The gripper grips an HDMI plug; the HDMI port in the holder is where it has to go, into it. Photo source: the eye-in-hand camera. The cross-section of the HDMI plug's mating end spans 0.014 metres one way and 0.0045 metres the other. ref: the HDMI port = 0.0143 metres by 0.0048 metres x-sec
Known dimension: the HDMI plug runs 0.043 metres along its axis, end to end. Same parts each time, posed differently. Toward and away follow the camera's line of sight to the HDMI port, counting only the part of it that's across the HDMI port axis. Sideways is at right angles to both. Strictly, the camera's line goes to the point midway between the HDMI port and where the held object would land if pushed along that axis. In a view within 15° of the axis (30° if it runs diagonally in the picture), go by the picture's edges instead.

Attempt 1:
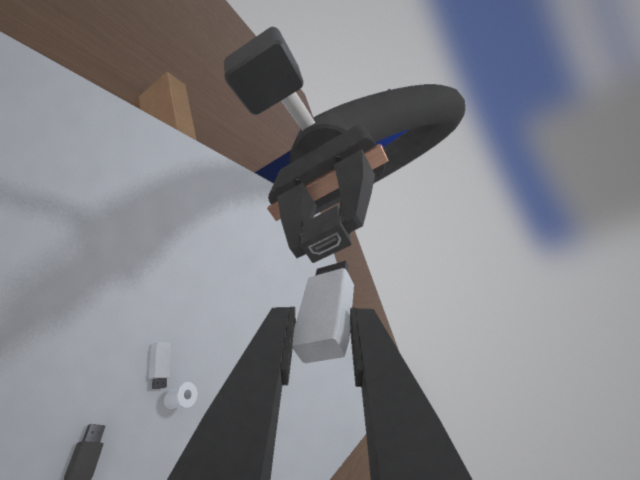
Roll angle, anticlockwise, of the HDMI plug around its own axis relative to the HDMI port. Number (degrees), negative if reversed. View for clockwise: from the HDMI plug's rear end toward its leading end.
-5
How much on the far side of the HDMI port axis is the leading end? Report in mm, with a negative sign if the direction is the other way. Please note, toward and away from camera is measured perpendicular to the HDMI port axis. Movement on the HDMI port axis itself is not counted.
2.5
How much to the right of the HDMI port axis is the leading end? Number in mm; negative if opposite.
3.2
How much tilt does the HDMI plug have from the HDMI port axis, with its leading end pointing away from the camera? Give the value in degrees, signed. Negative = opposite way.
-4
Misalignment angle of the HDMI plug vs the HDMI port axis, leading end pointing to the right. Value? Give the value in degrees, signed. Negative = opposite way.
8
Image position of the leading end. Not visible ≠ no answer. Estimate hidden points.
(333, 268)
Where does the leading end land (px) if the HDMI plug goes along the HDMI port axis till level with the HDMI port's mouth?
(332, 249)

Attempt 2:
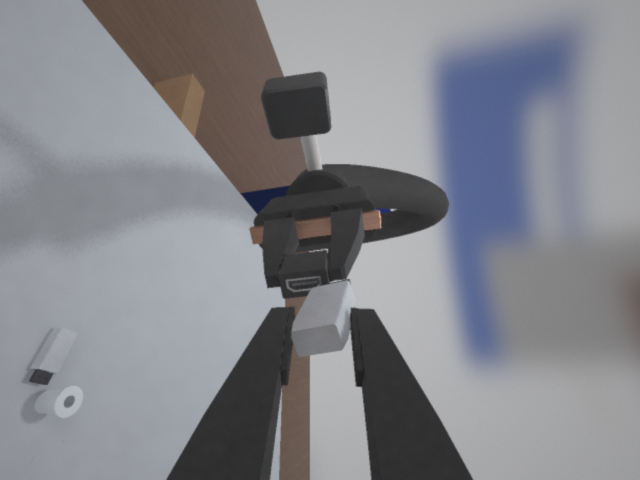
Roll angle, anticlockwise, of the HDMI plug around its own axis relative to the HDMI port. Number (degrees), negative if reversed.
9
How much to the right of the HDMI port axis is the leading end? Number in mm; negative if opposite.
14.4
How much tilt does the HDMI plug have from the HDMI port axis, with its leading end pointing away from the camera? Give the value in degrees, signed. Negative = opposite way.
4
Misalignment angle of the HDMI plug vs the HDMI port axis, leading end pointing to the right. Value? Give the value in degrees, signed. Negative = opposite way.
9
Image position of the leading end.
(336, 286)
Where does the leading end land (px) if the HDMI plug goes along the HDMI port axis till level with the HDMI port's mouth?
(336, 285)

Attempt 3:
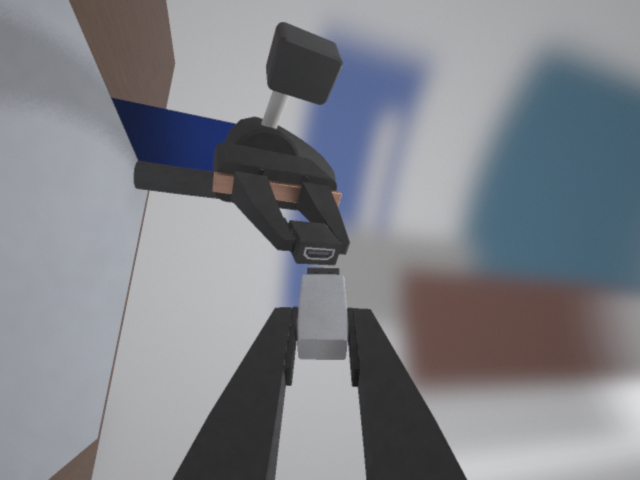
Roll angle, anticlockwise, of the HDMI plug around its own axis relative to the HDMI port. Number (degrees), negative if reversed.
15
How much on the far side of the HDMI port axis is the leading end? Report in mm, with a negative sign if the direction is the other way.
-3.5
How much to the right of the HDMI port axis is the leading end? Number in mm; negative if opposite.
-2.6
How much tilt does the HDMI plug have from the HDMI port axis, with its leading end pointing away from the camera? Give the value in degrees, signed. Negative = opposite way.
10
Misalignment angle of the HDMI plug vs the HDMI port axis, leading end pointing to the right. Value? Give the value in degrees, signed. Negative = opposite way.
17
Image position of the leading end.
(323, 271)
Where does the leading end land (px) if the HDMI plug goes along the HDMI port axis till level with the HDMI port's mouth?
(311, 251)

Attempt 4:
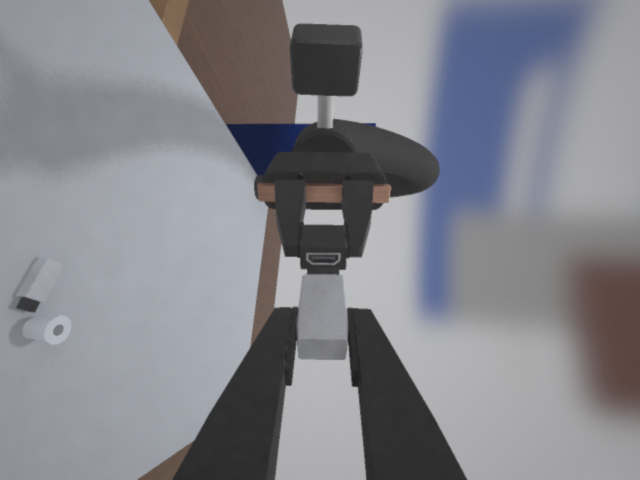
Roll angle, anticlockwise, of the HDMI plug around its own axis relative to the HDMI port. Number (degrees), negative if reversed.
0
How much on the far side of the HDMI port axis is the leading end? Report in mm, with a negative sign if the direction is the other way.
0.0
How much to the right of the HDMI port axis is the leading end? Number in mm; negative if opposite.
0.0
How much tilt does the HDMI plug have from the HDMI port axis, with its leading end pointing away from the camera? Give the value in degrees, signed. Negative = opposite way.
0
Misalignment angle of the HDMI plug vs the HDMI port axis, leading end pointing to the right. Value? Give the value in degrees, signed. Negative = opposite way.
0
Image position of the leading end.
(323, 271)
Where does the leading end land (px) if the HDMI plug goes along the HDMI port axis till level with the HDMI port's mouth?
(323, 258)

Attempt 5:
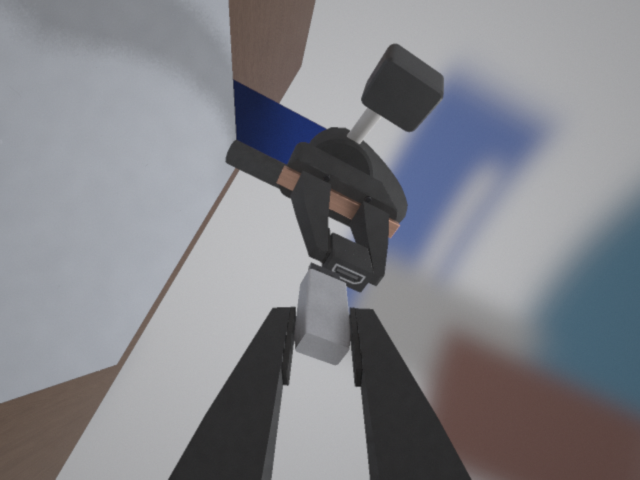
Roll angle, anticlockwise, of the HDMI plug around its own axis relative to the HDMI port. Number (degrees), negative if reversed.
1
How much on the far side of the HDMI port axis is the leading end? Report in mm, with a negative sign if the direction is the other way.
-7.5
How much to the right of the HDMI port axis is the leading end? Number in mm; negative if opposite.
-11.1
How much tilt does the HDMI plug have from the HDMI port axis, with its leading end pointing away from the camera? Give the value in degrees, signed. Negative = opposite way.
0
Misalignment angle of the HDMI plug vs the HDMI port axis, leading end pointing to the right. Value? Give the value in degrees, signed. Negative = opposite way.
0
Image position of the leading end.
(323, 271)
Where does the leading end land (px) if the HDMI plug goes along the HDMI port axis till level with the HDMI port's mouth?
(323, 262)
